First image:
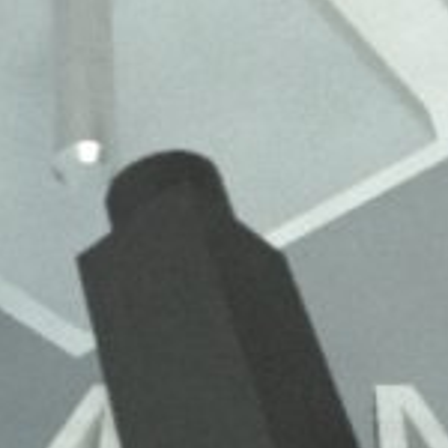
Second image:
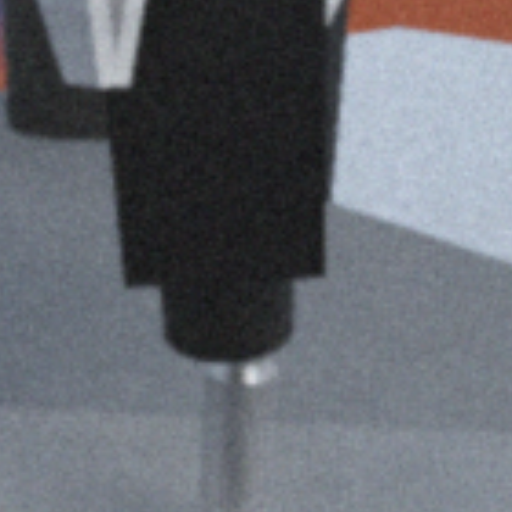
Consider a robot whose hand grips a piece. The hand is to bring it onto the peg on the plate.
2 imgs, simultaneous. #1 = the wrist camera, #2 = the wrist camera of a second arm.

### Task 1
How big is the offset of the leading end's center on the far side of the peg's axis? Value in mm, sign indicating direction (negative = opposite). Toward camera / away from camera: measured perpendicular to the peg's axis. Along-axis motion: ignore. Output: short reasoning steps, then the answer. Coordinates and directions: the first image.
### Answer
The first image: leading end at (163, 191), peg at (86, 175)
The second image: leading end at (228, 331), peg at (241, 357)
Let g be the gap along the axis, d the offset away from the first image's camera, and s the offset to the right in the first image
s ≈ 8.5 mm
In the first image it looks 2.0 mm out along the axis: 0.73 g + 0.68 d - 0.03 s = 2.0
In the second image it looks -1.5 mm across the axis (right is positive): -0.81 d - 0.59 s = -1.5
Solving: g = 7.1 mm, d = -4.3 mm
Final answer: -4.3

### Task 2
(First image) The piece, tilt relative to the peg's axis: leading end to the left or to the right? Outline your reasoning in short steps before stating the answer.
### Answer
Leading end at (163, 191)
30 mm back along its center line: (235, 420)
If it were straight, that would be at (183, 431)
The difference has a component of 52.2 px to the right
At about 10.81 px/mm, that's 52.2 / 10.81 = 4.8 mm
Its rear end leans asin(4.8 / 30) = 9° that way, so its leading end points to the left
Final answer: left

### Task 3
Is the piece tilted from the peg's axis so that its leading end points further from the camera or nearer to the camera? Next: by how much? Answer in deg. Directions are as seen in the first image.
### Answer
further, 1°
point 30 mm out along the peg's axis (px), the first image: (92, 399)
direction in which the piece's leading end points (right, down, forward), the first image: [-0.28, -0.65, 0.70]
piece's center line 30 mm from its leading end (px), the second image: (213, 42)
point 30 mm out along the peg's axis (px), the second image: (257, 86)
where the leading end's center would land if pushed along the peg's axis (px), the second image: (225, 392)
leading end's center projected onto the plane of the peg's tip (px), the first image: (159, 145)
